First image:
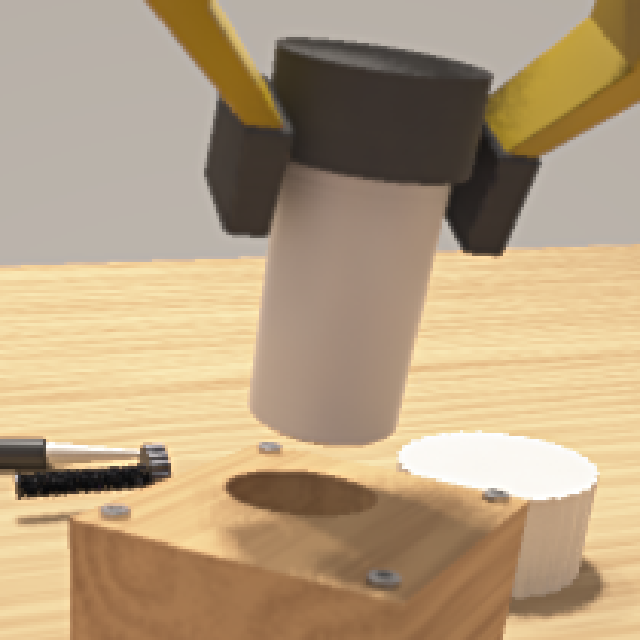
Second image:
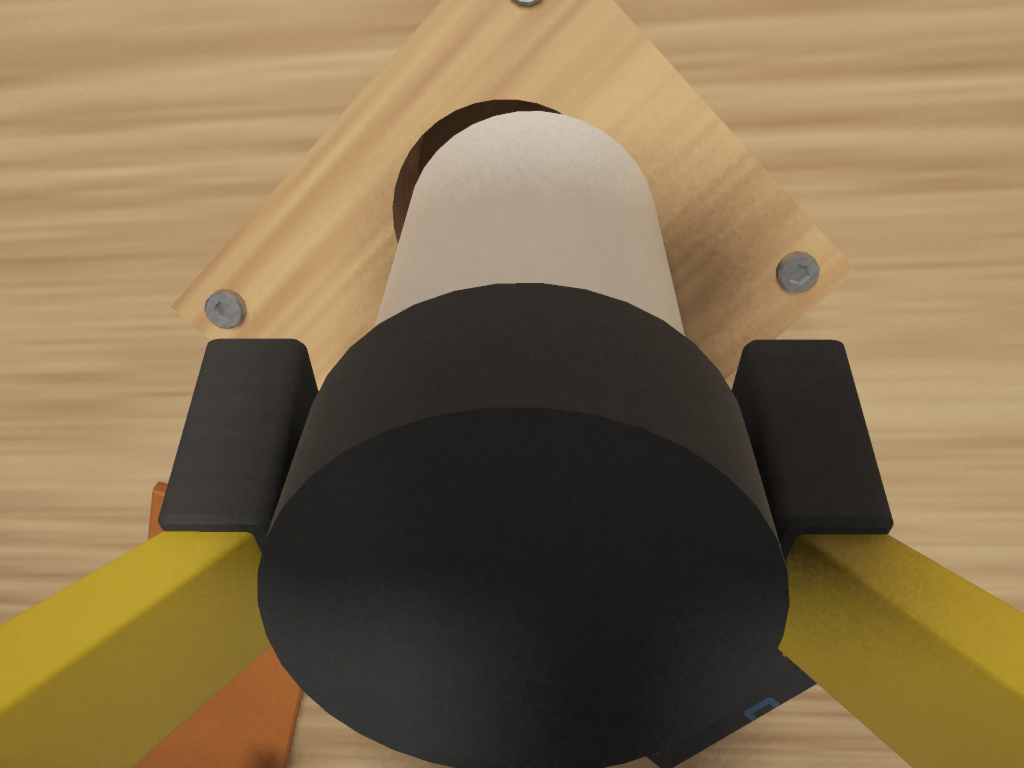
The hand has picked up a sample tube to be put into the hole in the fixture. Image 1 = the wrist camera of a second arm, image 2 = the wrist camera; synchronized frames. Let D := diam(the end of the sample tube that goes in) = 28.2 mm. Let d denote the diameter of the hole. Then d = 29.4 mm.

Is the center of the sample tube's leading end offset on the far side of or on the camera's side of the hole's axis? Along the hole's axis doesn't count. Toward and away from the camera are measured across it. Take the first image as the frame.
far side

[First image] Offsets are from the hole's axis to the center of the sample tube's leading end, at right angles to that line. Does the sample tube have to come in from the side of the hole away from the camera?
Yes

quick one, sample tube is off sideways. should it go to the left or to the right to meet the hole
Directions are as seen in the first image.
to the left

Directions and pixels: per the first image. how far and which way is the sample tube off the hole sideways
2.5 mm right

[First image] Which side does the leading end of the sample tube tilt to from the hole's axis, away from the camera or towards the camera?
away

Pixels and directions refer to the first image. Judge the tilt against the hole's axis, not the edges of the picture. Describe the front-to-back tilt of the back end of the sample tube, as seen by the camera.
Leaning toward the camera

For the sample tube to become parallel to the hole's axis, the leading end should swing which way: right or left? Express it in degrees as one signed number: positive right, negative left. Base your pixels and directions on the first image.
3.8

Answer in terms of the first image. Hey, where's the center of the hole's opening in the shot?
(300, 491)

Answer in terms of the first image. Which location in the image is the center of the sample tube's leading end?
(321, 418)

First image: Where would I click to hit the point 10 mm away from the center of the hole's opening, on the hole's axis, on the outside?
(306, 439)

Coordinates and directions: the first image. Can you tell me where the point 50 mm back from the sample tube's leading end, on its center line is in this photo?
(374, 116)

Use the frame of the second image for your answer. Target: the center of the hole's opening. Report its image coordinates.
(506, 217)

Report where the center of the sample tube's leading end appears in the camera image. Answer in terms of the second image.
(531, 229)

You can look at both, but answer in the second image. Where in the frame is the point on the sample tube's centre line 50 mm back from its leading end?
(523, 533)

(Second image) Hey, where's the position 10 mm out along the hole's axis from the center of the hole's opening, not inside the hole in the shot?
(503, 239)

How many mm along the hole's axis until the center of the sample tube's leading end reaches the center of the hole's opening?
13.3 mm

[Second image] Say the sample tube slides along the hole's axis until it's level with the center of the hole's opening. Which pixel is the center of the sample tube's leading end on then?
(533, 200)

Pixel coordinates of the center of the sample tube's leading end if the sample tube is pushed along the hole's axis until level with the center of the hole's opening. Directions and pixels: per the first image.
(314, 488)
